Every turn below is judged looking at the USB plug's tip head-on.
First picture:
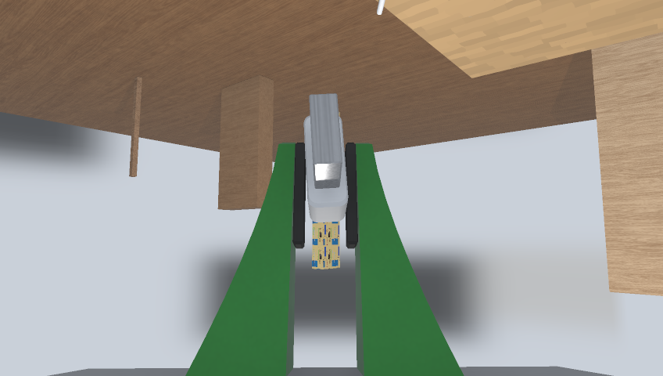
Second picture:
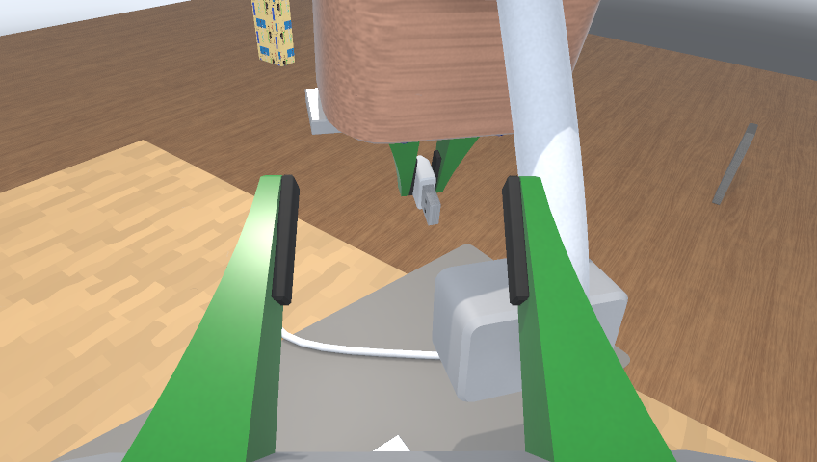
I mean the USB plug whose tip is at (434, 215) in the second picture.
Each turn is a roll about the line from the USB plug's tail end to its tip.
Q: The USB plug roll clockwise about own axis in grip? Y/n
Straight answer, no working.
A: No
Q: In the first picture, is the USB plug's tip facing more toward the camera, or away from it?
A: Toward
